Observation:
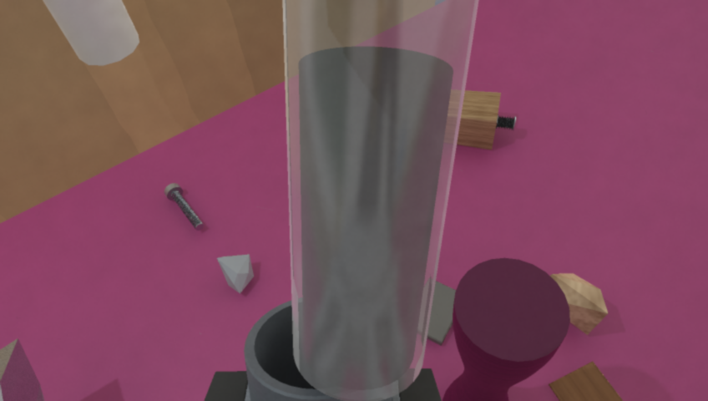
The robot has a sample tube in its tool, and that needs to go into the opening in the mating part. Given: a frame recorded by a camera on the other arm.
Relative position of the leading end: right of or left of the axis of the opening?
right
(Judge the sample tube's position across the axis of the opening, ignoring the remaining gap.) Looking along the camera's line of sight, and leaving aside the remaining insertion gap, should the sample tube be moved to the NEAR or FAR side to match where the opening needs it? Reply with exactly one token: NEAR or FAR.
FAR
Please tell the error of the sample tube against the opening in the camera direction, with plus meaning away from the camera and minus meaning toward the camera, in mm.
-6 mm
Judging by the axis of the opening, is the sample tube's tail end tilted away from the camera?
no
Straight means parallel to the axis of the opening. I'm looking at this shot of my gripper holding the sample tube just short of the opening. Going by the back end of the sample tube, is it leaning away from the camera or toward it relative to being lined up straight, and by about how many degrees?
Toward the camera, 4°
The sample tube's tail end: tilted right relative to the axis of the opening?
yes
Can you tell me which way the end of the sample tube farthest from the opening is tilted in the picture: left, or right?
Right
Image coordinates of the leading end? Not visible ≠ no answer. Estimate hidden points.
(358, 350)
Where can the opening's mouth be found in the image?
(319, 339)
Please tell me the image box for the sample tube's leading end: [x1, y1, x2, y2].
[300, 310, 416, 400]
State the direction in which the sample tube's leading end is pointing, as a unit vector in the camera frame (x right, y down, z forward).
[-0.03, 0.87, 0.50]
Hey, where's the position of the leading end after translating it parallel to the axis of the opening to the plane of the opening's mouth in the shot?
(358, 359)
